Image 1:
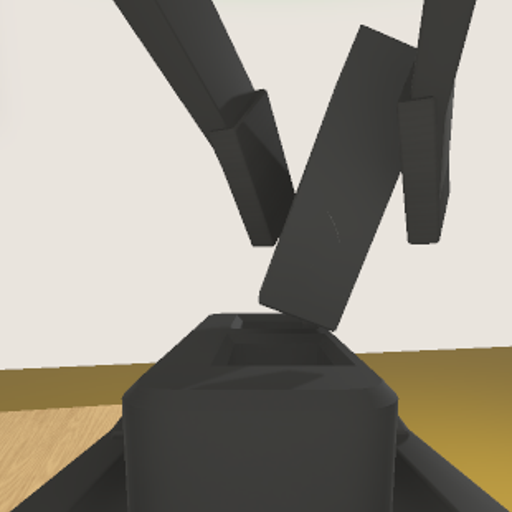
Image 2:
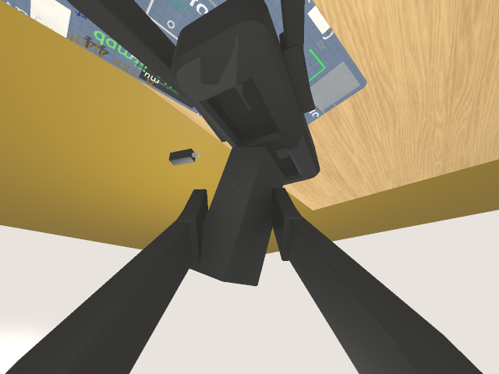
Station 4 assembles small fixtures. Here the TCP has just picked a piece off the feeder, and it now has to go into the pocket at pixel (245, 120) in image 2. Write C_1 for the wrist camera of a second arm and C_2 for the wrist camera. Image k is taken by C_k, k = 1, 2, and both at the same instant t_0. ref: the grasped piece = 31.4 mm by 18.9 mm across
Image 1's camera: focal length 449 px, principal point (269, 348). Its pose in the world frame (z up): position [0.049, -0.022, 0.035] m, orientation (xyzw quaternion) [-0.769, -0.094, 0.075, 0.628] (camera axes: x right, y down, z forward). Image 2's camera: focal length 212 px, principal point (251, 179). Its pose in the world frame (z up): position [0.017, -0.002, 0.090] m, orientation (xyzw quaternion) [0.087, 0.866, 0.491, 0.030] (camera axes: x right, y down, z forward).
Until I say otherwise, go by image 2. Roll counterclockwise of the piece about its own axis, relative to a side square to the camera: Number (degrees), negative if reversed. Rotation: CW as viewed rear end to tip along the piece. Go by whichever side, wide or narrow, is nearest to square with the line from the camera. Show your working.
Across its tip, its midline runs from (246, 162) to (275, 163)
Square to the camera, that would run from (245, 157) to (276, 167)
So it's rolled about 32° counterclockwise
=> 32
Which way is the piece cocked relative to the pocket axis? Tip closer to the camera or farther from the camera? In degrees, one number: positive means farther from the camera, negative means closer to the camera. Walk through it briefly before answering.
If it were straight, the piece would be seen about 56° from end-on
It's seen about 64° from end-on
Its rear end leans 64 - 56 = 8° farther from the camera, so its tip points closer to the camera
=> -8
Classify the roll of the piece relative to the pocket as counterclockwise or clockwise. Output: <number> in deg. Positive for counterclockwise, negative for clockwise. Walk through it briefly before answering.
Across its tip, its midline runs from (246, 162) to (275, 163)
Matched to the pocket, that would run from (246, 162) to (275, 163)
So it's rolled about 0°
=> 0
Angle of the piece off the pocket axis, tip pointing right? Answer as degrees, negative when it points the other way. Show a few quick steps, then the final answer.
Tip at (260, 162)
50 mm back along its center line: (232, 255)
If it were straight, that would be at (268, 258)
The difference has a component of 36.5 px left
At about 2.22 px/mm, that's 36.5 / 2.22 = 16.4 mm
Its rear end leans asin(16.4 / 50) = 19° that way, so its tip points right
=> 19
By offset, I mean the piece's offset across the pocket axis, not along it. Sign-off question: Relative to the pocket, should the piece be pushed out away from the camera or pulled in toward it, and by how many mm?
In toward the camera, 27.2 mm
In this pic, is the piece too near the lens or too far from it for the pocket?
Too far
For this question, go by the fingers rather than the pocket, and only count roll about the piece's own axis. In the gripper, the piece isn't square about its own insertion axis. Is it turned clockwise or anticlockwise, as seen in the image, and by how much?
anticlockwise, 29°
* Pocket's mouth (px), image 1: (279, 346)
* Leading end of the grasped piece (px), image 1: (292, 310)
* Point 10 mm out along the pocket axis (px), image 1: (279, 296)
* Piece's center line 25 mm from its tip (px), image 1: (328, 217)
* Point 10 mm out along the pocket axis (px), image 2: (245, 137)
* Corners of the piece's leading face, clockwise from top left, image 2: (233, 146), (264, 146), (284, 176), (257, 174)
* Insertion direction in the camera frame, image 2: [-0.04, -0.87, 0.49]
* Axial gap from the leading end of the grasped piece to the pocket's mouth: 4.8 mm
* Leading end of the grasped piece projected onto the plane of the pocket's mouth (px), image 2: (260, 155)
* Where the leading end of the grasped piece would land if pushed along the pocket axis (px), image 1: (292, 328)
